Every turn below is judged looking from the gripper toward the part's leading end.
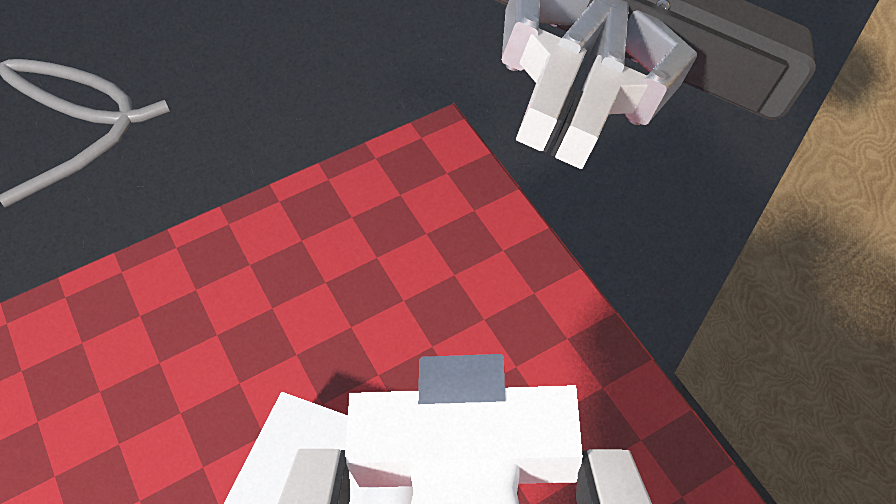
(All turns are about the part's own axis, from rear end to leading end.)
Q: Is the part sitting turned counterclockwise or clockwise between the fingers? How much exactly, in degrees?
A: 5 degrees counterclockwise
